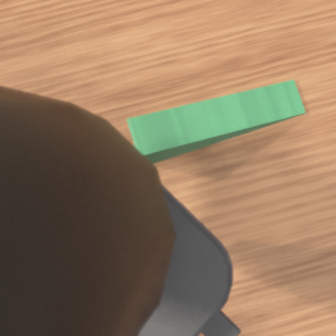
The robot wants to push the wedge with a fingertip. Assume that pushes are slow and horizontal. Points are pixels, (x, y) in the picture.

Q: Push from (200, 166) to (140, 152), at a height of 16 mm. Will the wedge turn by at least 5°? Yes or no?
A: Yes
